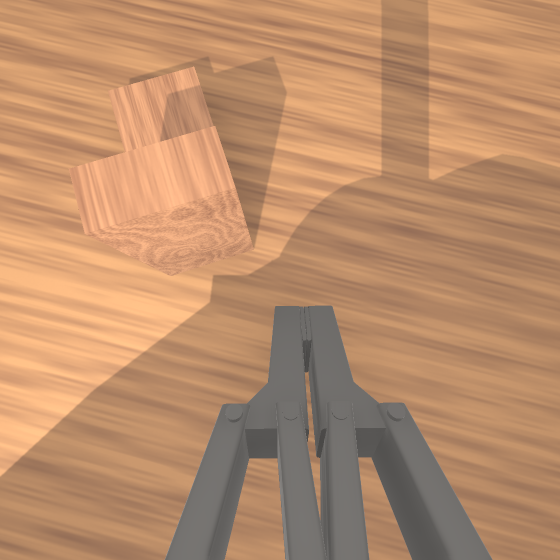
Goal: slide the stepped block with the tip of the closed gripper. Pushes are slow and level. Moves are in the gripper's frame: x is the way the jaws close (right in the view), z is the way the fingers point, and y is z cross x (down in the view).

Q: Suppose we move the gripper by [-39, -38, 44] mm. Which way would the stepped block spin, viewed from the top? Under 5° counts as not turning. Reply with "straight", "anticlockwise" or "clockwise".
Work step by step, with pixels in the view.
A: The push goes from [302, 323] to [209, 187].
In the view, it goes mostly up.
The center of mass is at [181, 185]. Projected to the push's height, it's at [188, 195].
The push's line passes right of the center of mass.
Pushing up, right of the center of mass, turns it counterclockwise.
Answer: anticlockwise
